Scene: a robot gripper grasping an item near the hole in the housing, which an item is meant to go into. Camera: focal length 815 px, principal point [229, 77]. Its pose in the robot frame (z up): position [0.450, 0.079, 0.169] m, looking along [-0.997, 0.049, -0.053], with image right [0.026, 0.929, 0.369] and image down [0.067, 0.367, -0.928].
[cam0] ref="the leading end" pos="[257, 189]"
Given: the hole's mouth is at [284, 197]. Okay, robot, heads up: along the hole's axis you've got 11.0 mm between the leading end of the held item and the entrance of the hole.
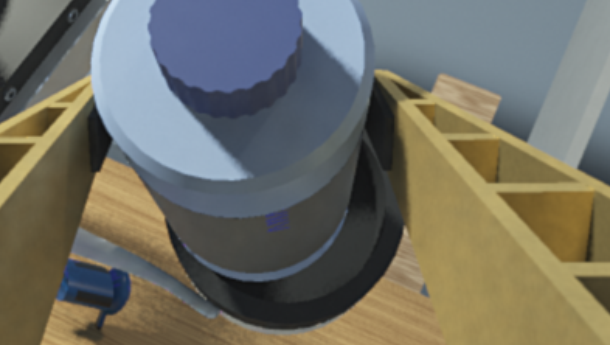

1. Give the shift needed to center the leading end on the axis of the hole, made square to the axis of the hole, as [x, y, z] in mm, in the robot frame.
[0.3, 7.2, 3.2]

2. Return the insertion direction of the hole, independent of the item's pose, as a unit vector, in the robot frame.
[-0.90, 0.21, -0.38]

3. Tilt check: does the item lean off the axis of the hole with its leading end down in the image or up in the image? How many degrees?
Down, 2 deg

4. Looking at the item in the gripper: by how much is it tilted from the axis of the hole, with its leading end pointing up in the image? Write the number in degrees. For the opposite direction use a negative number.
-2

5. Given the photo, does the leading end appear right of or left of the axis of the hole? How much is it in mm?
Left, 8 mm

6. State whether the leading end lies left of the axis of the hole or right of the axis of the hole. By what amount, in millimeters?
Left, 8 mm

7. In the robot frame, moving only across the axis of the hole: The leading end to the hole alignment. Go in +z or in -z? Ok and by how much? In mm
+z, 3 mm

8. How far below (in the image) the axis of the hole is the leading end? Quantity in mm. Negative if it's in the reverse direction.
0

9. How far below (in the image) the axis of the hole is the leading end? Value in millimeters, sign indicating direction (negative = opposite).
0

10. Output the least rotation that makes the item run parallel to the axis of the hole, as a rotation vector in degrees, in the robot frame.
[-1, 1, 3]
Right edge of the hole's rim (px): [386, 196]
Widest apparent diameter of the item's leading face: 167 px
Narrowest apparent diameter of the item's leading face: 162 px
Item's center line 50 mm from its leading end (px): [245, 130]
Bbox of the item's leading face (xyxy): [174, 111, 341, 274]
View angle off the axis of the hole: 13 deg
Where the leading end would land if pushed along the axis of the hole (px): [257, 198]
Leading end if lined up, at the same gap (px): [285, 188]
